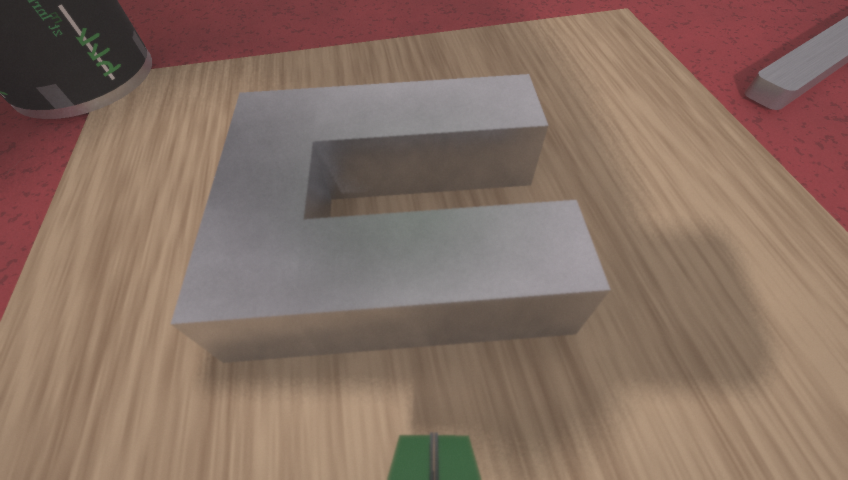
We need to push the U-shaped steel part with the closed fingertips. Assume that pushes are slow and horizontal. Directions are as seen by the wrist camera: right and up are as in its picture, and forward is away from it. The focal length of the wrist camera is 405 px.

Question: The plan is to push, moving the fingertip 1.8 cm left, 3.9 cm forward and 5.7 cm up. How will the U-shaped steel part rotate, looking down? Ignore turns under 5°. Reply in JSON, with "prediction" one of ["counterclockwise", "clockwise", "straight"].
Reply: {"prediction": "straight"}
